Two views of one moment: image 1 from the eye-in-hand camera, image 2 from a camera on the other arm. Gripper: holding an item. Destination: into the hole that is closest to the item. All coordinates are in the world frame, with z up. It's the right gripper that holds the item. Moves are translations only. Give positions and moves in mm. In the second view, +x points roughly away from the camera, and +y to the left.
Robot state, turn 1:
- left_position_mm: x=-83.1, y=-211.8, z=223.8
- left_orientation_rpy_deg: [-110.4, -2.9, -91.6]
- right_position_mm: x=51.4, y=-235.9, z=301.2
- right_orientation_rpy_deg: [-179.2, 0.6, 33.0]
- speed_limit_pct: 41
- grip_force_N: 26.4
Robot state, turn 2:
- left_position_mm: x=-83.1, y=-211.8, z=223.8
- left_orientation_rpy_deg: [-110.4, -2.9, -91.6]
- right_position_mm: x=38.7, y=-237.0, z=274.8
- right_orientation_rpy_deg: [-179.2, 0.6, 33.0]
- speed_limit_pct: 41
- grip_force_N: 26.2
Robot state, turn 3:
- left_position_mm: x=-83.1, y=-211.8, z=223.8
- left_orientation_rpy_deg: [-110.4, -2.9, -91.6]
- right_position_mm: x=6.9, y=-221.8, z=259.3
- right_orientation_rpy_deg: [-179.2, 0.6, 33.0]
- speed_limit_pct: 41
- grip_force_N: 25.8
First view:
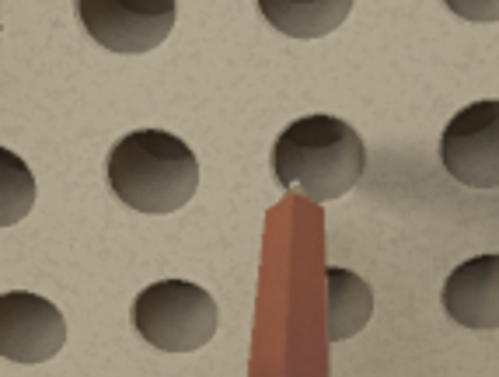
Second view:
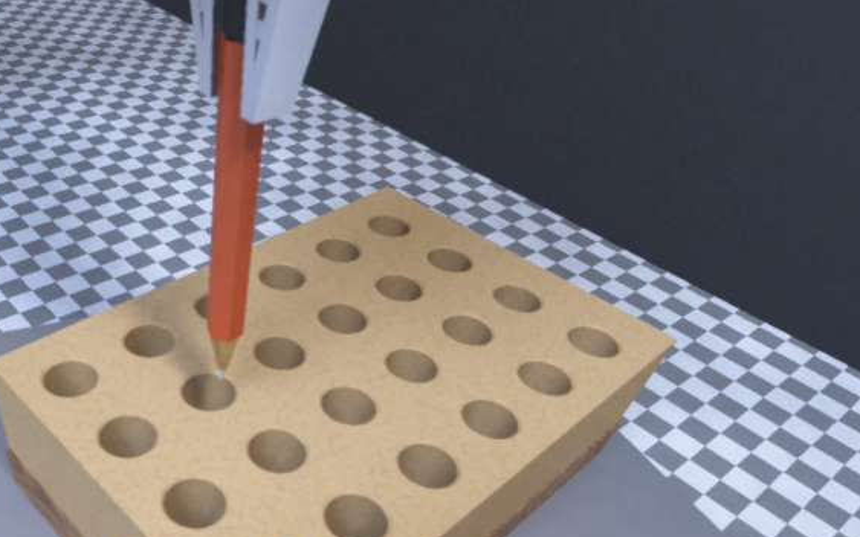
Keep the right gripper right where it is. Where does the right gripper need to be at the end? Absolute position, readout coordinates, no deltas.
x=6.9, y=-221.8, z=259.3
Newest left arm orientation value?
[-110.4, -2.9, -91.6]
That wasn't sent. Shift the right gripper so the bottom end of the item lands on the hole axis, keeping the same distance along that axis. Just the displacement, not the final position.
x=2.9, y=3.2, z=0.0
